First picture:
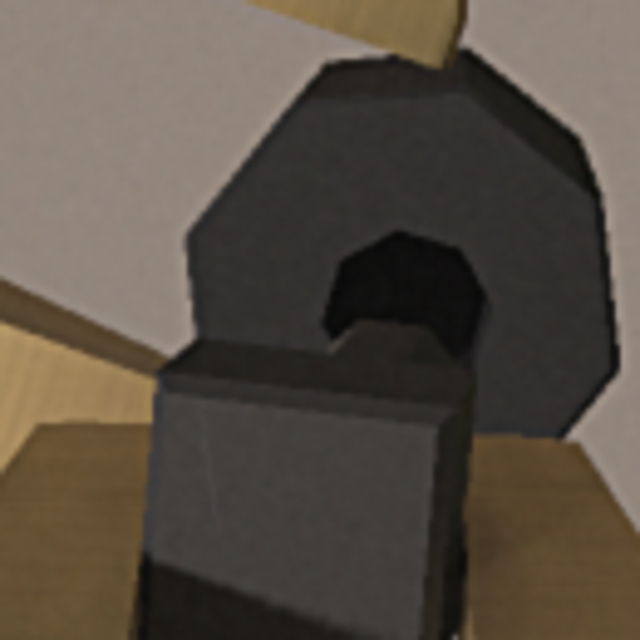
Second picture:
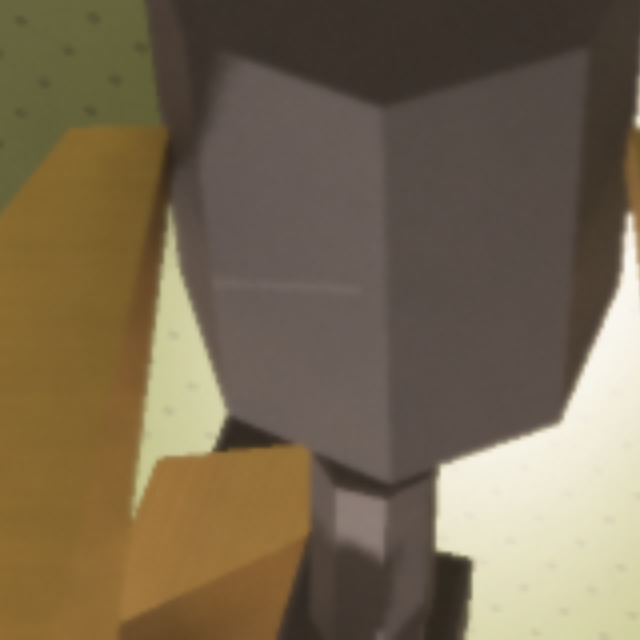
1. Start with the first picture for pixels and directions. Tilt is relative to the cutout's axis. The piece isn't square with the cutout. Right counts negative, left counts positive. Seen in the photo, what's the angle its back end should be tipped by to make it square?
-6.0°
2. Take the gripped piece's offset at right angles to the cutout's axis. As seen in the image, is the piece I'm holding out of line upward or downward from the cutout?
downward
